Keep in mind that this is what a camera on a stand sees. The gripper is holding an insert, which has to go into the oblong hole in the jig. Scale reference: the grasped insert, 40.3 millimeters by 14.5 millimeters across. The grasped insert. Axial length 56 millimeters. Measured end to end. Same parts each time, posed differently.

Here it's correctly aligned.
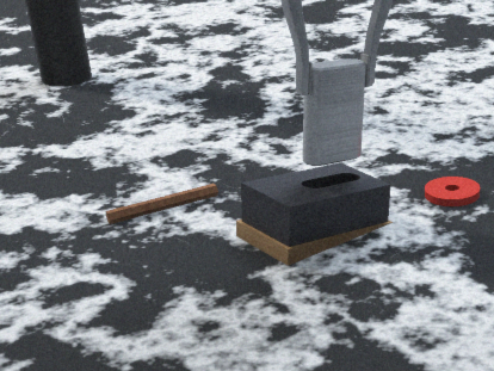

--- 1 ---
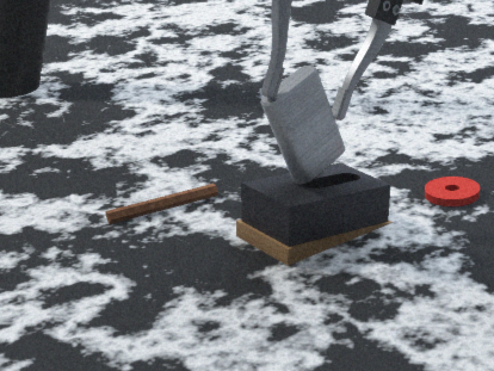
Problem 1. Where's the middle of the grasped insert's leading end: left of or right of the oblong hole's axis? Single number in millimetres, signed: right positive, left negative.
-7.0

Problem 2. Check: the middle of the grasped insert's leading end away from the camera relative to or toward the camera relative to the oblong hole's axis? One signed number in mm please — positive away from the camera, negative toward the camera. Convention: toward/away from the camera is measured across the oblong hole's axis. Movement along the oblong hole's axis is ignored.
1.9

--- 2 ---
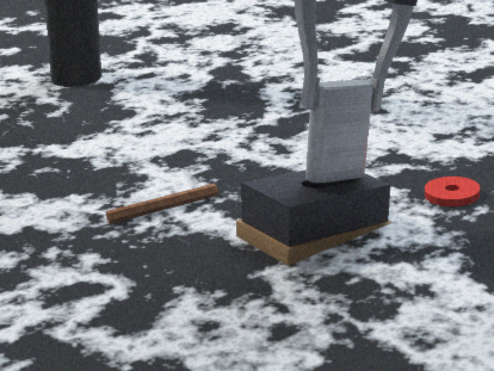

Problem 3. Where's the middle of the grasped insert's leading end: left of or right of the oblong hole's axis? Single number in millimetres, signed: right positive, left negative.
2.3

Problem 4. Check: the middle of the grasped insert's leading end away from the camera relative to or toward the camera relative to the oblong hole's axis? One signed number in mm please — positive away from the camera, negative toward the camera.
-3.5

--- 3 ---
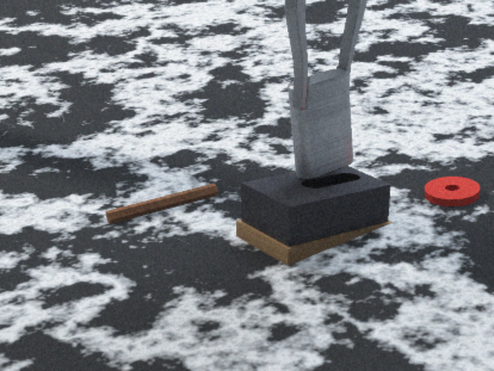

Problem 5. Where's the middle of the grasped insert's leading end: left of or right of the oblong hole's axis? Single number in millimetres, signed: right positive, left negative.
-3.9

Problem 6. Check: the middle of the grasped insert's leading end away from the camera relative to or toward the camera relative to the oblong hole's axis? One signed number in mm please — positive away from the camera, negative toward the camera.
5.4

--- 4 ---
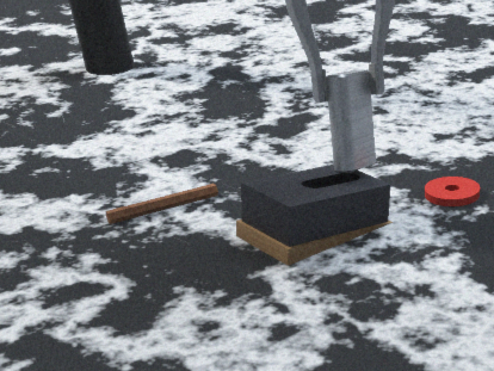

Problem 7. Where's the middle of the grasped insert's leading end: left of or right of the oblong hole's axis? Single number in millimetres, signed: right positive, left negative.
14.4

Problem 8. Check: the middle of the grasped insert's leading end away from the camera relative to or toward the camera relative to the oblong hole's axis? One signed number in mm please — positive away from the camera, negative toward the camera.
15.1

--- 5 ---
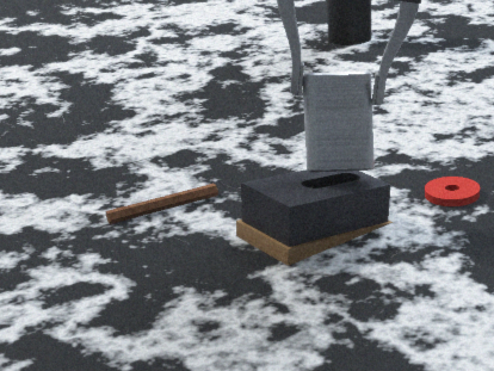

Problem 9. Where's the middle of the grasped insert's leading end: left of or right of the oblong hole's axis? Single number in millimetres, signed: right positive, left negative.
5.5

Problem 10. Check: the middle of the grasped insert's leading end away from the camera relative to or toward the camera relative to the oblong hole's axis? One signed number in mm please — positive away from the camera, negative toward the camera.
-1.9

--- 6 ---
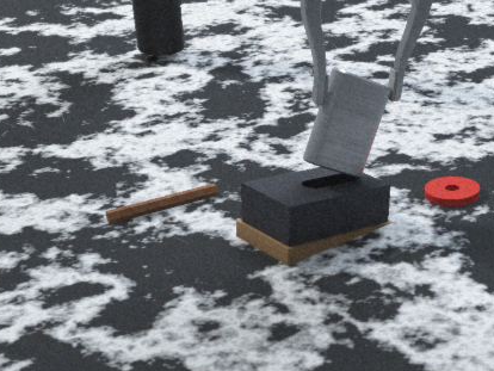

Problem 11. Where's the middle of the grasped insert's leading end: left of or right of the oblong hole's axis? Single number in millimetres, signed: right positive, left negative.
0.1

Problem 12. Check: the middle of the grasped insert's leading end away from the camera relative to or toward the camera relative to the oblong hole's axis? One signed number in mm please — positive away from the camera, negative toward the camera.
-0.3
